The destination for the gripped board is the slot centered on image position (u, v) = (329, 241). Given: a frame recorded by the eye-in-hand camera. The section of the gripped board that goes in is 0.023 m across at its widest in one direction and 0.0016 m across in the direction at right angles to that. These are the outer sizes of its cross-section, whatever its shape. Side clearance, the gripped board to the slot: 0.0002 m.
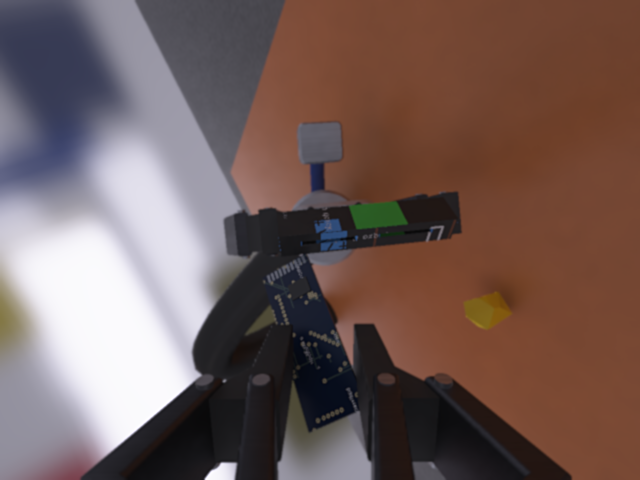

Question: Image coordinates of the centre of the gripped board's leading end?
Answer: [284, 266]
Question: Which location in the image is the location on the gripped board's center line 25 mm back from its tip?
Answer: [302, 318]
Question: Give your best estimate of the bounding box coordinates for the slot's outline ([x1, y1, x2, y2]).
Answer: [302, 236, 356, 245]
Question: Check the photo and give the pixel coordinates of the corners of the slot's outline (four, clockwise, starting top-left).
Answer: [302, 242], [356, 236], [355, 240], [302, 245]
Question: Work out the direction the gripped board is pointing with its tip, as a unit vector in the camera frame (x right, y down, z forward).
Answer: [-0.34, -0.80, 0.50]
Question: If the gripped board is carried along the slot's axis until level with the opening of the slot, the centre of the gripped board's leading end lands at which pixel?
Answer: [284, 263]
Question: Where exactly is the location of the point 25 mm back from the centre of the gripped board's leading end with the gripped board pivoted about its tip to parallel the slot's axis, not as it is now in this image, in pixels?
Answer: [288, 314]
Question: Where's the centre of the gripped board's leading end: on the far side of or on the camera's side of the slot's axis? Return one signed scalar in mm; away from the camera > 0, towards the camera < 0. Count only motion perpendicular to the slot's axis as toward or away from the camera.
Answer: 9.5
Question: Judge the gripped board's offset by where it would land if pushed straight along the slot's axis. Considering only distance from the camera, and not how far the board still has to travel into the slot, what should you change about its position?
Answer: Move it closer to the camera
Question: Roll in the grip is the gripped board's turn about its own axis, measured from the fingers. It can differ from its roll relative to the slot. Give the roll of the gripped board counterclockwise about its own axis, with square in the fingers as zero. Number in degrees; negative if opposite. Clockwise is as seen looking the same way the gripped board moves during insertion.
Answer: 25
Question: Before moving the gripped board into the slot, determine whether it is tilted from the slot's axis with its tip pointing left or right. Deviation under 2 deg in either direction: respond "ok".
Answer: Left
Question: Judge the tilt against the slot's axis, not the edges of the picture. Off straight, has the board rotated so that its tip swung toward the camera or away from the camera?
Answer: Toward the camera
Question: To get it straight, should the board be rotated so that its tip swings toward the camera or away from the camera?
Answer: Away from the camera
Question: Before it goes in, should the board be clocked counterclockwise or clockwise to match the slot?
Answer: clockwise
